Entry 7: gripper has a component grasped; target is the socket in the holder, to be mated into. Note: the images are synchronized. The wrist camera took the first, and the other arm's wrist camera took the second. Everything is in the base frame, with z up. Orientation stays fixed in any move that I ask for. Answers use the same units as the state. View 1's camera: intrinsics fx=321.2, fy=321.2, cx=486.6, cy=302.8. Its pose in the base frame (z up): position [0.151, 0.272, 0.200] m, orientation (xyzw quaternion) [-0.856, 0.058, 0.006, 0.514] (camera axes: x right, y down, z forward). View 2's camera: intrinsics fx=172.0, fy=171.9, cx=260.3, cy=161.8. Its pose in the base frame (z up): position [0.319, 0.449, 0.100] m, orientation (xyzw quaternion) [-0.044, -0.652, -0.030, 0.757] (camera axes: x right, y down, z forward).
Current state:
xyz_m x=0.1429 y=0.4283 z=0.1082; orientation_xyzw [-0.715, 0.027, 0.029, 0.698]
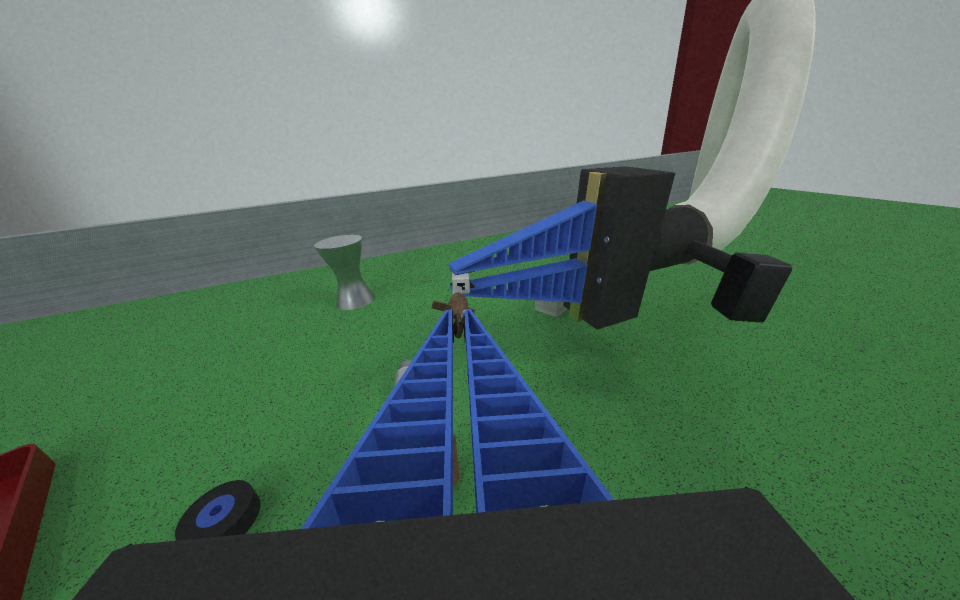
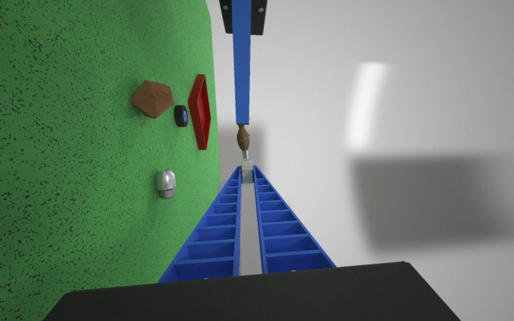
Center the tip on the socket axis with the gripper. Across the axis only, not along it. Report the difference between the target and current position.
x=0.0022 y=0.0000 z=0.0007

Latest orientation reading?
[-0.715, 0.027, 0.029, 0.698]
